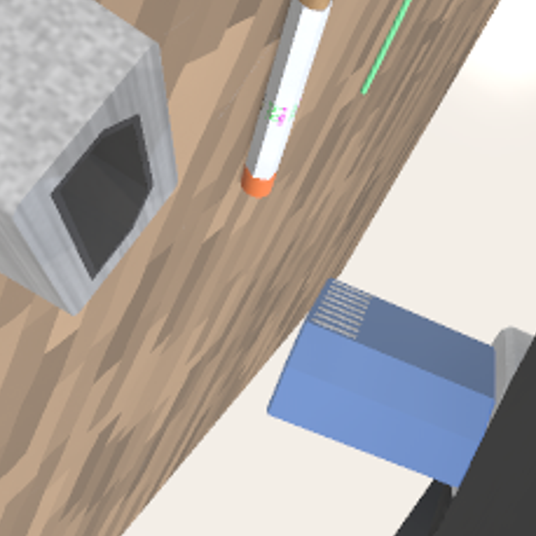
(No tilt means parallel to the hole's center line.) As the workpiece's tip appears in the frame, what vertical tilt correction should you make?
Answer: Tip tilted up
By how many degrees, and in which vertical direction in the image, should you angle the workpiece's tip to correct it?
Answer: 10° up
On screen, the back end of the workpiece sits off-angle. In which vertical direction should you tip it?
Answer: Down
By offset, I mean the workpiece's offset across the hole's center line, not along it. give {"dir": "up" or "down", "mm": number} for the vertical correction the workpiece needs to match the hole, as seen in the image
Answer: {"dir": "up", "mm": 1.1}
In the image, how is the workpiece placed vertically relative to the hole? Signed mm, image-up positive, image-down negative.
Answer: -1.1 mm
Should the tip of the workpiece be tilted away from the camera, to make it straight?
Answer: Yes
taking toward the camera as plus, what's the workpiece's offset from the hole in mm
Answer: -4.2 mm
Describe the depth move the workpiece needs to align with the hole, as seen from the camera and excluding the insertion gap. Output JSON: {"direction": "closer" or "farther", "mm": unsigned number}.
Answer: {"direction": "closer", "mm": 4.2}
